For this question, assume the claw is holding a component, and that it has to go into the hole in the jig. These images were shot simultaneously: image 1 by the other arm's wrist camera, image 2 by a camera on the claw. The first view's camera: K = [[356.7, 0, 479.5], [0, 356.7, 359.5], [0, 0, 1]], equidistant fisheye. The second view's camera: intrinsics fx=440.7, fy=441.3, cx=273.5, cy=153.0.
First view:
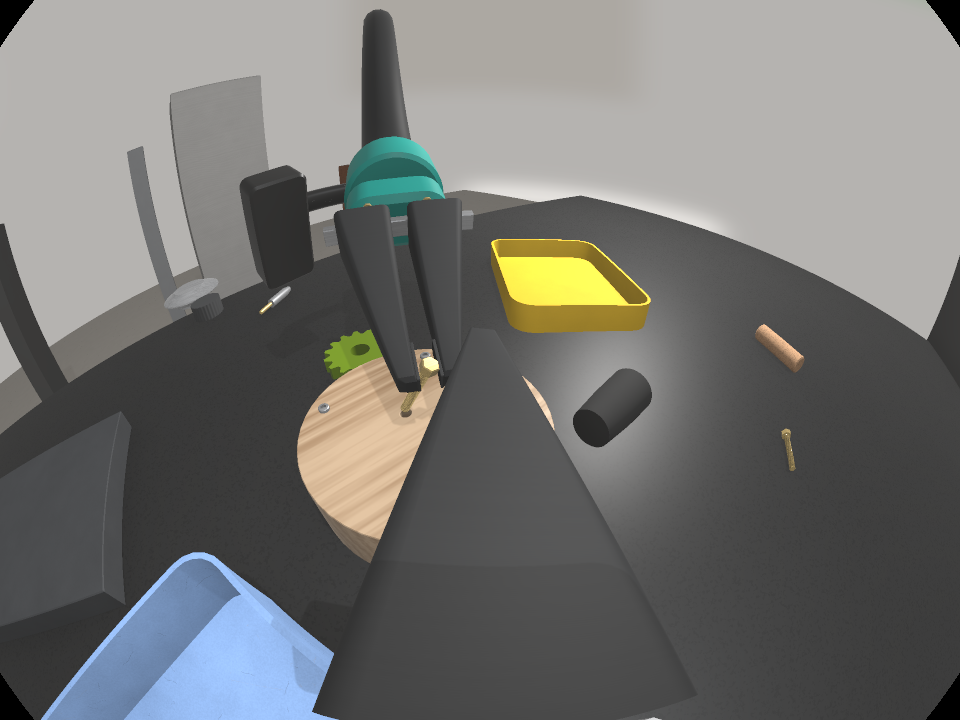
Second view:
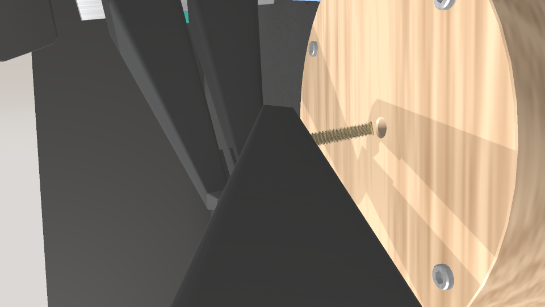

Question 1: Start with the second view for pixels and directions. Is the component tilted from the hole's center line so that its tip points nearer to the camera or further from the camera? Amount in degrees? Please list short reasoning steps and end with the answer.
If it were straight, the component would be seen about 61° from end-on
It's seen about 89° from end-on
Its rear end leans 89 - 61 = 28° further from the camera, so its tip points nearer to the camera
So: Nearer, 28 degrees
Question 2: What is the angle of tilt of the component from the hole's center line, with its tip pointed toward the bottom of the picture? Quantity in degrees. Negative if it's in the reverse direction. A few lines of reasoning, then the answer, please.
Tip at (372,128)
10 mm back along its center line: (335,135)
If it were straight, that would be at (337,129)
The difference has a component of 5.8 px toward the bottom of the picture
At about 3.82 px/mm, that's 5.8 / 3.82 = 1.5 mm
Its rear end leans asin(1.5 / 10) = 9° that way, so its tip points toward the top of the picture
So: -9
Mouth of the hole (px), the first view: (405,412)
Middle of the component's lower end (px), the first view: (404,408)
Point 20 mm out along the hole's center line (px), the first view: (399,376)
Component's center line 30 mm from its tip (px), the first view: (428,368)
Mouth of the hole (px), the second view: (380,127)
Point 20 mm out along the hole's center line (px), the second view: (310,130)
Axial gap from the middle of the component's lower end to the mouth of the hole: 2.5 mm
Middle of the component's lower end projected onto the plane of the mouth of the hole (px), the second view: (381,127)
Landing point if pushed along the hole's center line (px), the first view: (405,412)
